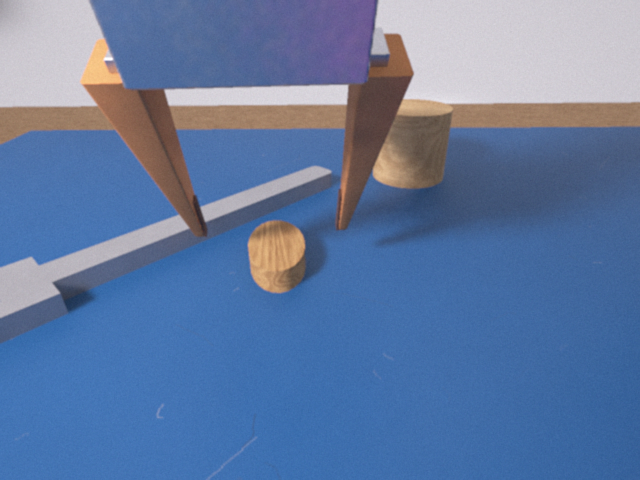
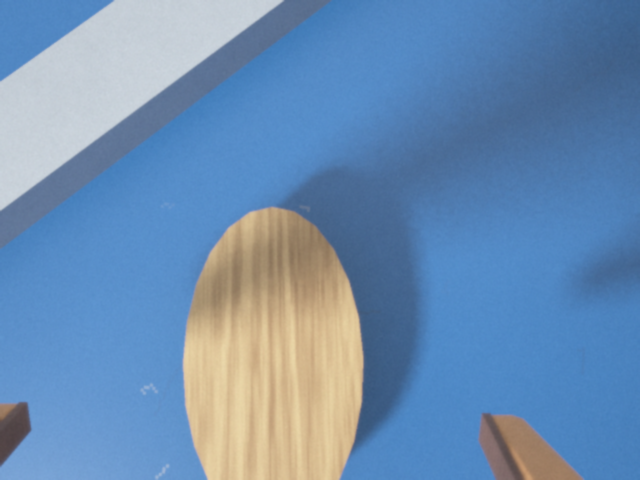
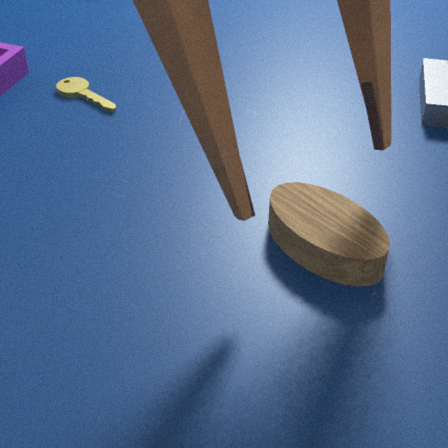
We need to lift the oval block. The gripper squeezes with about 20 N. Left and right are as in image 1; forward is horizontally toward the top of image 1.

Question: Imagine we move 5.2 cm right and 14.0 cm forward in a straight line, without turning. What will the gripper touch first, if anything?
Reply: The wooden cylinder
